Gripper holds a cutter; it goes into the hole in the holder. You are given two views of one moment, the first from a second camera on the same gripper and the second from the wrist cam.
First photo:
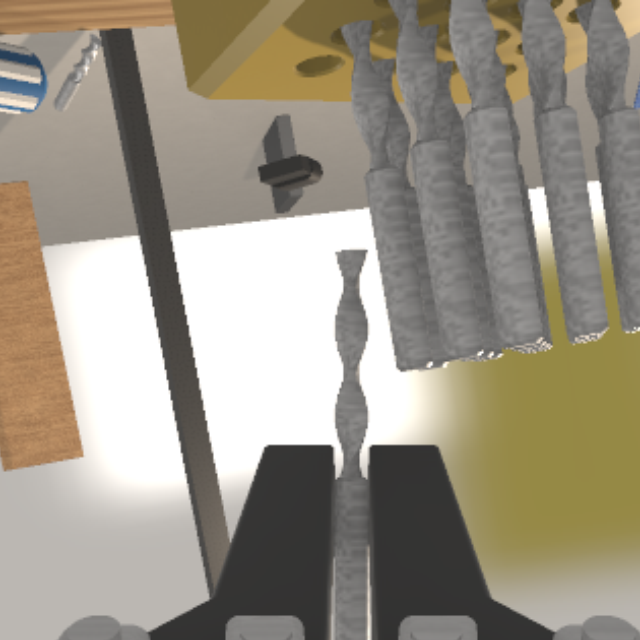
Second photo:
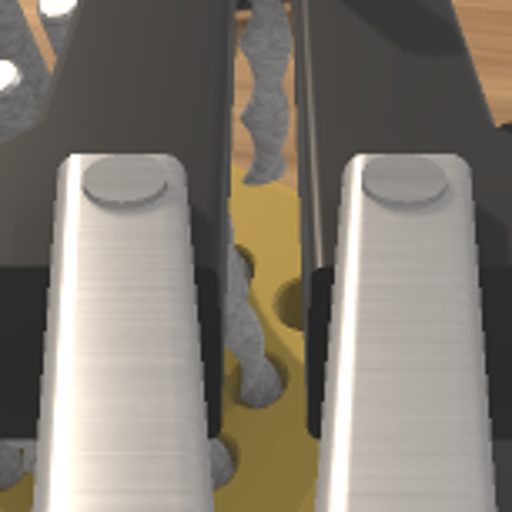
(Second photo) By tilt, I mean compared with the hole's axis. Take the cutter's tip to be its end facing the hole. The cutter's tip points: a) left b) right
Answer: a
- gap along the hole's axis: 24.5 mm
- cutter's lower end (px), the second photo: (264,174)
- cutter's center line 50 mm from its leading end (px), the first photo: (351,621)
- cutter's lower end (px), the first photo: (351,251)
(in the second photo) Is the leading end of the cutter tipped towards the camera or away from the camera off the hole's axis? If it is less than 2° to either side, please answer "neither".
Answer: away
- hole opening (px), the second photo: (303,303)
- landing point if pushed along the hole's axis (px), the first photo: (319,66)
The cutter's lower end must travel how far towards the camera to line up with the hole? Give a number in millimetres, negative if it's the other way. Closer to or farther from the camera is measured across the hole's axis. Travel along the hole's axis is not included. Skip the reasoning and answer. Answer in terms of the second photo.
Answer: -0.1
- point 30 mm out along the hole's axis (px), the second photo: (254,140)
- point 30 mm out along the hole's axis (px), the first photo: (358,292)
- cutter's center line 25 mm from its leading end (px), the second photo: (264,25)
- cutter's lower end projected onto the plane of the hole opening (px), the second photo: (303,304)
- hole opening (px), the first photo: (319,66)
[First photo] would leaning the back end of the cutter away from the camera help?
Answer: yes
